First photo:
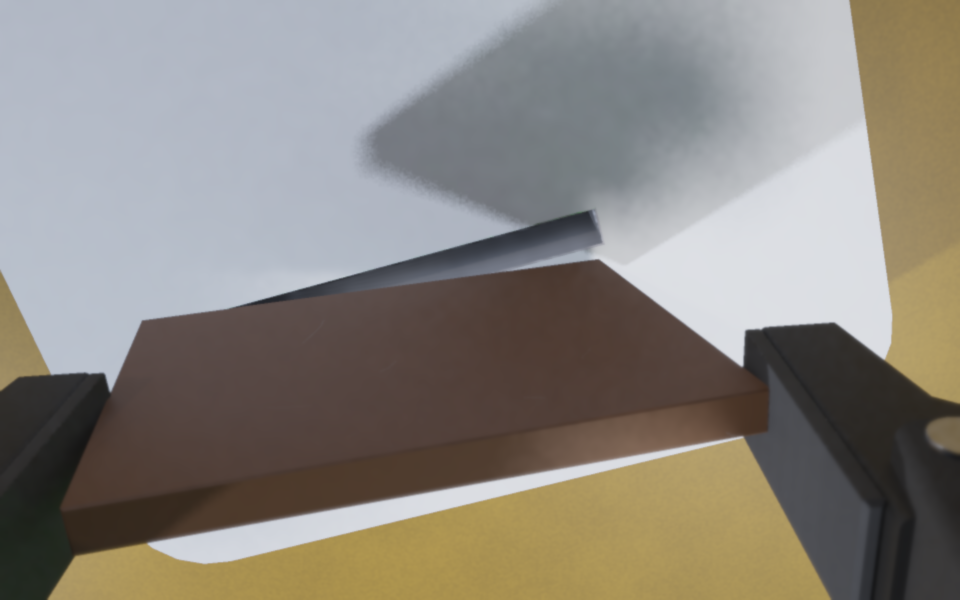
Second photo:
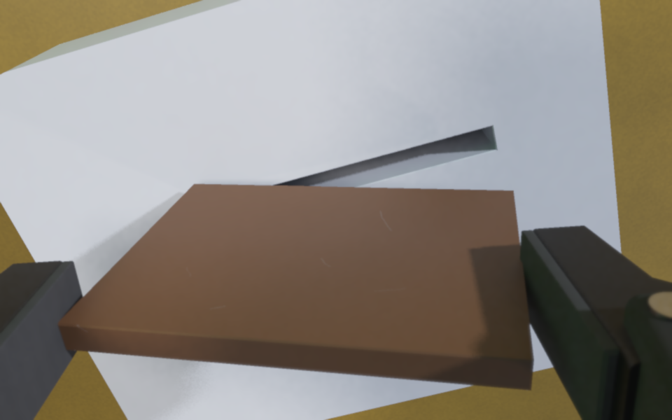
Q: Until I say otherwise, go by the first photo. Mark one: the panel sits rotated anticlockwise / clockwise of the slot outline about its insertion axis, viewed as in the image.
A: clockwise
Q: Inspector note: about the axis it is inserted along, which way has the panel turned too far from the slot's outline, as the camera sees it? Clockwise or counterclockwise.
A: clockwise
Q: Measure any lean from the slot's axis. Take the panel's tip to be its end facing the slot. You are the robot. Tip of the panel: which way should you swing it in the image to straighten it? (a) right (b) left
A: a
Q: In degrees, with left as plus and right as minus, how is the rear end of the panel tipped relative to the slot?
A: -12°
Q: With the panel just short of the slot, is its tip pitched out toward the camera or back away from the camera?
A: Back away from the camera
